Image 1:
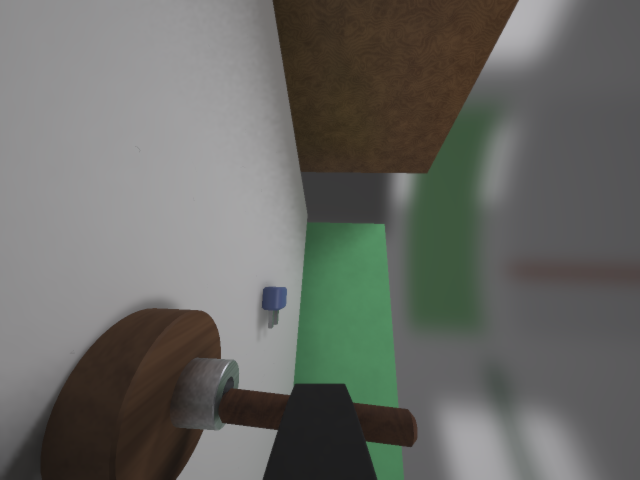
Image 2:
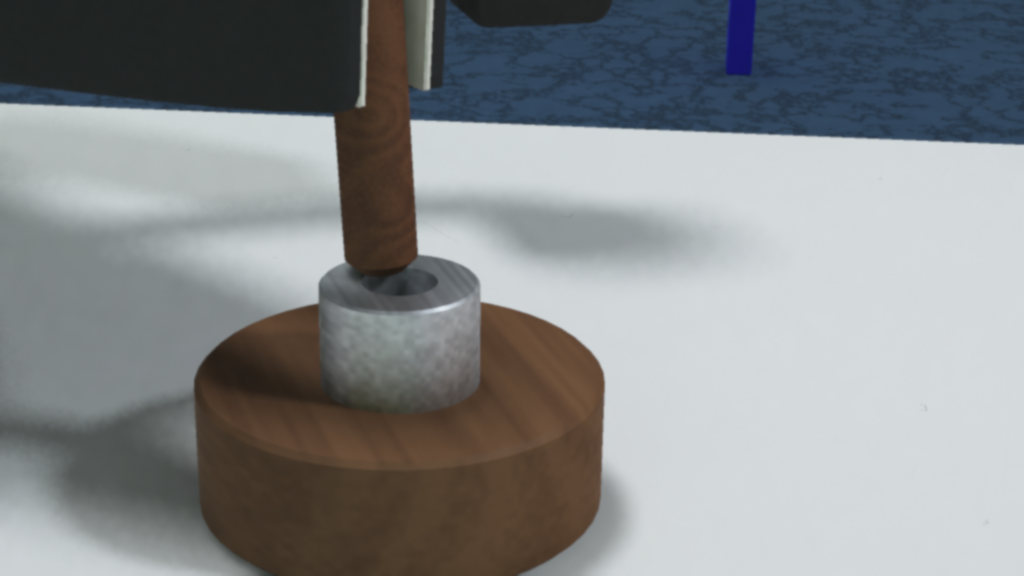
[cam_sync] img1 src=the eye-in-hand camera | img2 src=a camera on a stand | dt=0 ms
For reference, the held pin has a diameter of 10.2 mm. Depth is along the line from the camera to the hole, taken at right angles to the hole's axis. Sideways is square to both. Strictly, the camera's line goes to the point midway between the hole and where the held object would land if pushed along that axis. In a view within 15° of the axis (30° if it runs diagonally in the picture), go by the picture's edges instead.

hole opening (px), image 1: (228, 392)
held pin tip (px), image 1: (222, 404)
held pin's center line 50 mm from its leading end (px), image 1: (366, 422)
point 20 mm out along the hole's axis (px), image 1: (281, 396)
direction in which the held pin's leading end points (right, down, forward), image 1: [-1.00, -0.08, 0.06]
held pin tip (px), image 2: (382, 267)
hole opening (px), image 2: (399, 281)
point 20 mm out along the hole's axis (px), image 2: (398, 140)
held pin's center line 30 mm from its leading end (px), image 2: (368, 56)
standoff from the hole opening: 0.3 mm
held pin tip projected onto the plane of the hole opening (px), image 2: (382, 270)
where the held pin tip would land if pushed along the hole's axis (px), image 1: (221, 404)
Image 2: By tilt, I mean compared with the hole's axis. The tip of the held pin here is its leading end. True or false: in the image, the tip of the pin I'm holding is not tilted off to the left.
True
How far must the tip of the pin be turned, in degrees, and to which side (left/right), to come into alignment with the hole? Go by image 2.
2.9 degrees, left
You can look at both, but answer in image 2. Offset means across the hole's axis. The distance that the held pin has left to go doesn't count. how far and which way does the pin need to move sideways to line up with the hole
2.4 mm right
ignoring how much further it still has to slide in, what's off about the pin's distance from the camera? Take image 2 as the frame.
it's too far
